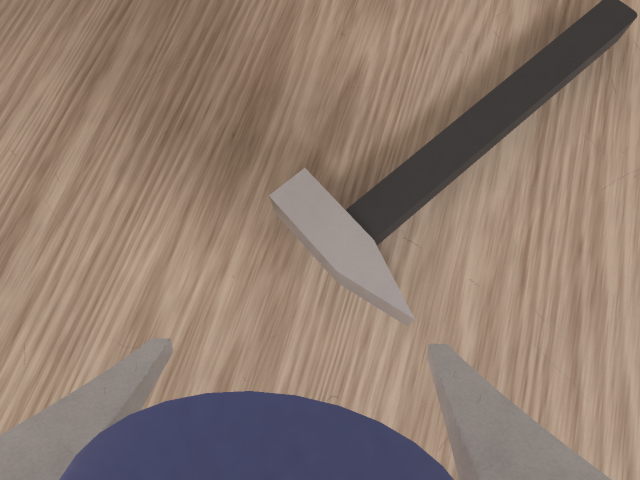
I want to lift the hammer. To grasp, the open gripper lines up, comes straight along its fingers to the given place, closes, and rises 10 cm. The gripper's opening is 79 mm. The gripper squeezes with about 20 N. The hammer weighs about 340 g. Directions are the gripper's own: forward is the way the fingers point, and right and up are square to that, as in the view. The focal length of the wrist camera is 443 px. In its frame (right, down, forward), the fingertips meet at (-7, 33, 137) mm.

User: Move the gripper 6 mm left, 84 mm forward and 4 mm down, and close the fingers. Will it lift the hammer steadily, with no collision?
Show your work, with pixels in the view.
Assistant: Open fingertips: (222, 252) and (383, 253)
Their height above the table: 15 mm
Way in: a finger hits the hammer at (386, 268).
Answer: No
